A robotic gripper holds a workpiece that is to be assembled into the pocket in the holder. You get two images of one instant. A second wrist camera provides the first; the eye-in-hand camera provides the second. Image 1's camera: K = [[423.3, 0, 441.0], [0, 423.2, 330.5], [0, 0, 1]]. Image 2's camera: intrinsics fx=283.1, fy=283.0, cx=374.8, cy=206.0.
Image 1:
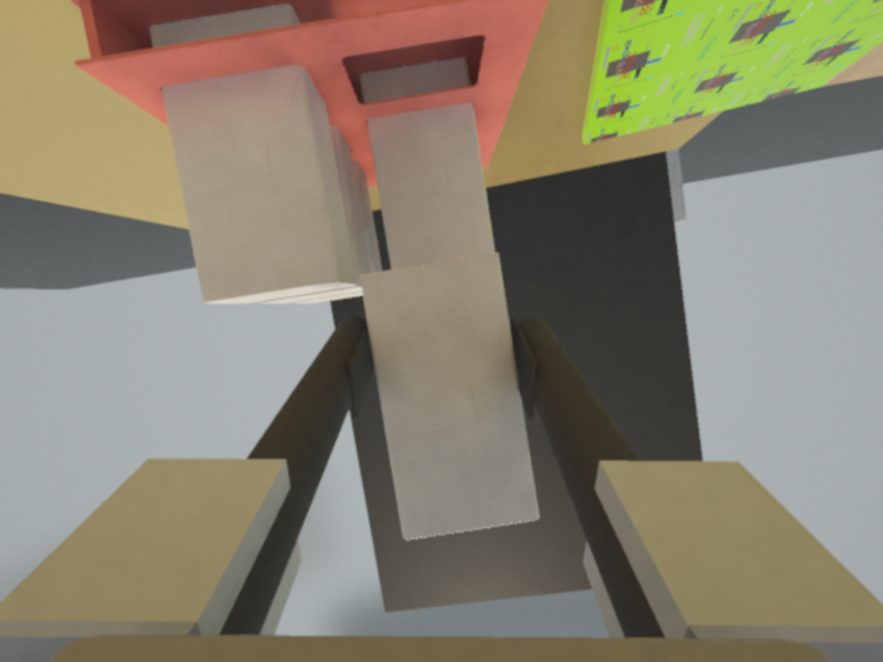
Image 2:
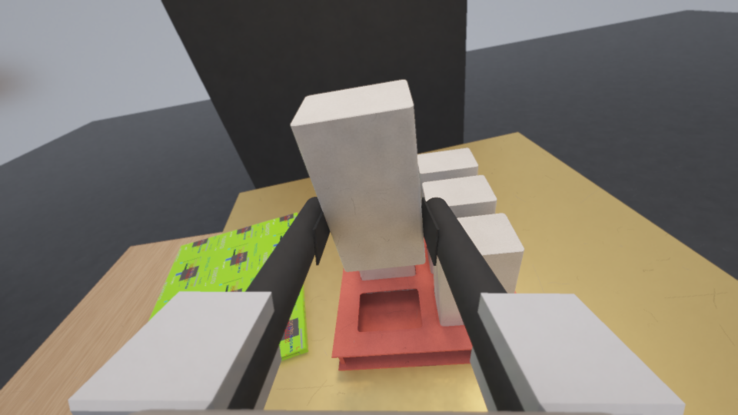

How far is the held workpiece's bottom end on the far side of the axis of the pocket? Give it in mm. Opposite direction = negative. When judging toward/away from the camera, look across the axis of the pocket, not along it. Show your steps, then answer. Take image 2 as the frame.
Image 2: tip at (383, 246), pocket at (388, 308)
Image 1: tip at (430, 269), pocket at (416, 76)
Let g be the gap along the axis, d the offset away from image 2's camera, and s the offset to the right in image 2
s ≈ 5.2 mm
In image 2 it looks 33.1 mm out along the axis: 0.55 g + 0.84 d - 0.02 s = 33.1
In image 1 it looks 56.9 mm out along the axis: 0.89 g + 0.45 d + 0.06 s = 56.9
Solving: g = 65.2 mm, d = -3.1 mm
Answer: -3.1
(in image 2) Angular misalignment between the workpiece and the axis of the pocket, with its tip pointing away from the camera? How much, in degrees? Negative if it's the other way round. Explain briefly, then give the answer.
Tip at (383, 246)
50 mm back along its center line: (368, 174)
If it were straight, that would be at (368, 172)
The difference has a component of 2.1 px closer to the camera
At about 1.08 px/mm, that's 2.1 / 1.08 = 1.9 mm
Its rear end leans asin(1.9 / 50) = 2° that way, so its tip points farther from the camera
Answer: +2
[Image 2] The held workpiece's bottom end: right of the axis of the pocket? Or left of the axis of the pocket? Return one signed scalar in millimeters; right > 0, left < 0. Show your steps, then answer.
Tip at (383, 246), pocket at (388, 308)
Gap along the axis ≈ 65.2 mm
Pushed straight in, it lands at (396, 310)
Its miss has a component of 7.3 px right
Scale that way ≈ 1.39 px/mm
Offset = 7.3 / 1.39 = 5.3 mm
Answer: +5.3
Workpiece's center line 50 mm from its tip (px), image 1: (453, 411)
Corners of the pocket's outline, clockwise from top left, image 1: (340, 60), (487, 36), (477, 89), (359, 108)
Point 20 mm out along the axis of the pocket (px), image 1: (425, 136)
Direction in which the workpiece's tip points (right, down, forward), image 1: [-0.16, -0.99, -0.03]
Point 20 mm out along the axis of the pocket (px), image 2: (385, 291)
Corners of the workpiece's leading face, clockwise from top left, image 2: (348, 232), (419, 223), (426, 264), (344, 272)
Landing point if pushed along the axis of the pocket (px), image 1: (399, 75)
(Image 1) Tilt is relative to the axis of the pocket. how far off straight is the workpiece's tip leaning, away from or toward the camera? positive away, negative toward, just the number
+2°
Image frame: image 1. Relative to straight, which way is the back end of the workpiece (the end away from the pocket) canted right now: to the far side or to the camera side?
Camera side
